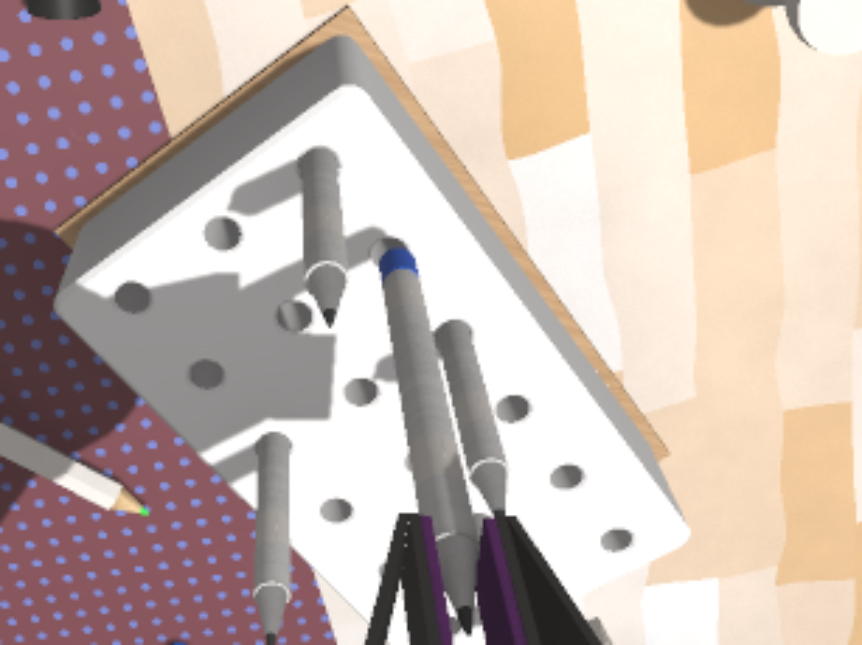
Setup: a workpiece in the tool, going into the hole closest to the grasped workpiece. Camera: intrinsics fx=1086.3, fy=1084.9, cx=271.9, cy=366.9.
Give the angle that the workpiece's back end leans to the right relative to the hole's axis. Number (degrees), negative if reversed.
0.0
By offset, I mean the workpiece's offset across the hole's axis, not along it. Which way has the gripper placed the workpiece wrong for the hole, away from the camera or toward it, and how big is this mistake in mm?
Toward the camera, 6 mm.
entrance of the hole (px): (389, 255)
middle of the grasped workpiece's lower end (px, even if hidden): (396, 262)
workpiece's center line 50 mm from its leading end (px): (419, 380)
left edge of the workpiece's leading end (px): (383, 265)
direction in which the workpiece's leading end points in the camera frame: [0.01, -0.54, 0.84]
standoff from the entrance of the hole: 16 mm
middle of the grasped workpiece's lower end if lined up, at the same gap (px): (395, 286)
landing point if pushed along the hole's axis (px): (391, 232)
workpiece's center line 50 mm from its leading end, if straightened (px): (419, 381)
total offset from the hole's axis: 6 mm
